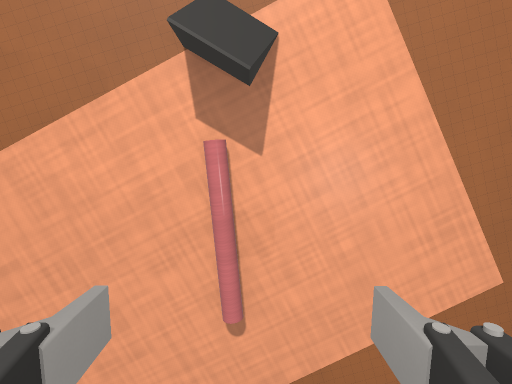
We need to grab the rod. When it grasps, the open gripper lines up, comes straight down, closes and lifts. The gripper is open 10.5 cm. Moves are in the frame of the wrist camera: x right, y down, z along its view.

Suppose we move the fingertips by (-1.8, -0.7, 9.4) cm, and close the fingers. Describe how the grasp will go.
The fingers miss it, and close on air.
